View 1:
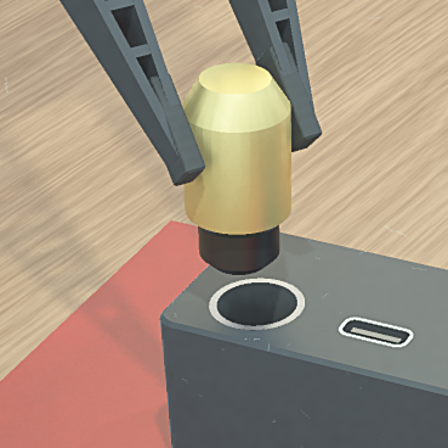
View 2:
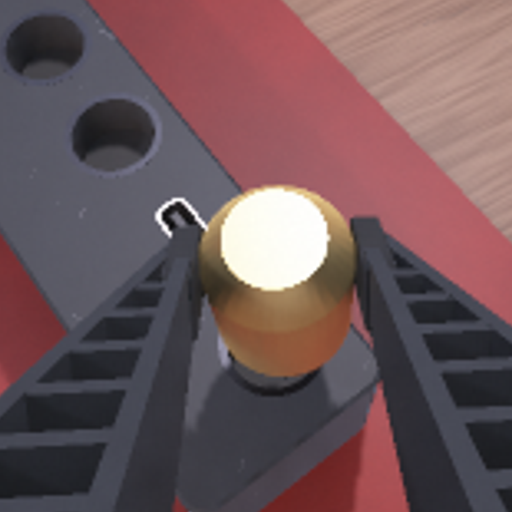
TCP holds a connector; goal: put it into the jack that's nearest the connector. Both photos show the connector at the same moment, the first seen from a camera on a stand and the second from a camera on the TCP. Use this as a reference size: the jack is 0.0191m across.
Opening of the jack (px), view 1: (257, 303)
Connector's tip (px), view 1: (239, 260)
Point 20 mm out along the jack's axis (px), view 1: (252, 230)
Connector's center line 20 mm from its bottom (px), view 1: (237, 184)
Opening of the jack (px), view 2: (273, 341)
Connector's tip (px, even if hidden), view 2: (287, 333)
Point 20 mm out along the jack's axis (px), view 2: (271, 310)
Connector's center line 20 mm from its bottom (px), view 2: (282, 298)
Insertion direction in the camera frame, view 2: [0.00, 0.46, 0.89]
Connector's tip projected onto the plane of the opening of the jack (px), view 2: (287, 350)
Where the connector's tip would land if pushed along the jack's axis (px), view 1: (242, 303)

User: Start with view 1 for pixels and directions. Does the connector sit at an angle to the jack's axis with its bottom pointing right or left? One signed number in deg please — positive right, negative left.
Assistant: -2

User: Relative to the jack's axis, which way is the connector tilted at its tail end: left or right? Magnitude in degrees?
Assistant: 2° right

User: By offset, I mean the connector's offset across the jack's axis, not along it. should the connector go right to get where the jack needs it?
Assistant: yes

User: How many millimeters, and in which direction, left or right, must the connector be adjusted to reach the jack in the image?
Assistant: 3.4 mm, right

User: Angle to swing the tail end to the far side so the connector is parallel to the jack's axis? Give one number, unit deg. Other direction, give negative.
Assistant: 0
